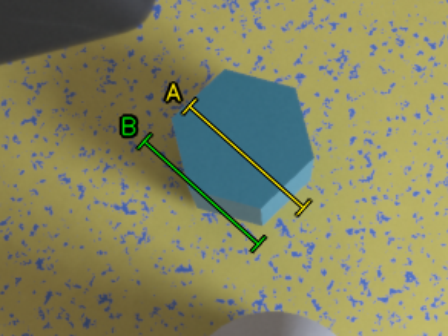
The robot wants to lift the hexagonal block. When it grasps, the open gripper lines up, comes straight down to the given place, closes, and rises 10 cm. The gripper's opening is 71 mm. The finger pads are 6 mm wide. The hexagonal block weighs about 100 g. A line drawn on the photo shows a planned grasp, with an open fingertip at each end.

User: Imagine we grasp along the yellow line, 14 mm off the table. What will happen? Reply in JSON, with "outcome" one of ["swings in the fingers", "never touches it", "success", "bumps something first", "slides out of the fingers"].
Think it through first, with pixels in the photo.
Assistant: Open fingertips: (189, 106) and (303, 207)
Way in: clear.
The fingers overlap it by 29 mm from their tips.
Width at the pads: 55 mm
Once gripped, the pads press on it head-on.
Weight: about 100 g
Center of mass: (244, 150), 1 mm horizontally from the middle of where it's gripped
The pads can hold that.
Answer: {"outcome": "success"}
